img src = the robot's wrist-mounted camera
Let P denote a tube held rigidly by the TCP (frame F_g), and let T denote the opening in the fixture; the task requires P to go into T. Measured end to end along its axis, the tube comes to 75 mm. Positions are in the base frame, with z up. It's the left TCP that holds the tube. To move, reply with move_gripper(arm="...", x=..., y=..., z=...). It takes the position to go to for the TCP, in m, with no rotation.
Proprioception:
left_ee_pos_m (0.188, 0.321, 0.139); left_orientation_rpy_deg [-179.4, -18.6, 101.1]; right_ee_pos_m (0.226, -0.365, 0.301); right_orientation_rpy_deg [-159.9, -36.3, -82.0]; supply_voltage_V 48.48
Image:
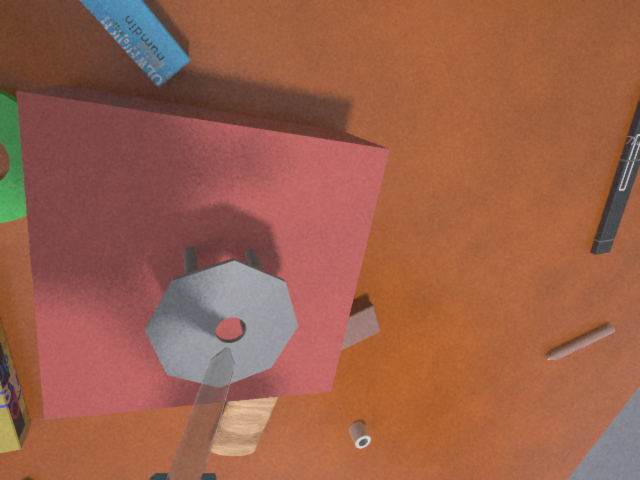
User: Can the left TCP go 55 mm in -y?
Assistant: move_gripper(arm="left", x=0.188, y=0.266, z=0.139)
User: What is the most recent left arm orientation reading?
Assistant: [-179.4, -18.6, 101.1]
